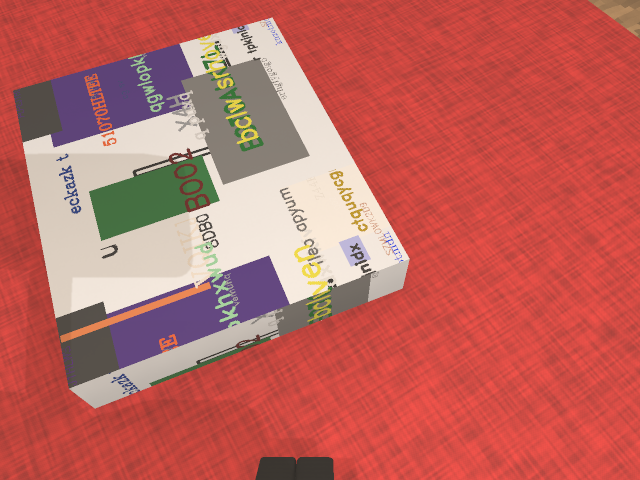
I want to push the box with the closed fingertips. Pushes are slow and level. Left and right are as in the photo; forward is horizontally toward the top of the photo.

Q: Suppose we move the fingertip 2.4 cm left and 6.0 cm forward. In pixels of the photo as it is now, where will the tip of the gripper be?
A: (229, 286)

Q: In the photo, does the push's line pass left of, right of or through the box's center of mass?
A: Through it

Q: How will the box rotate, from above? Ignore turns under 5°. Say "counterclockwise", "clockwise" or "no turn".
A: no turn
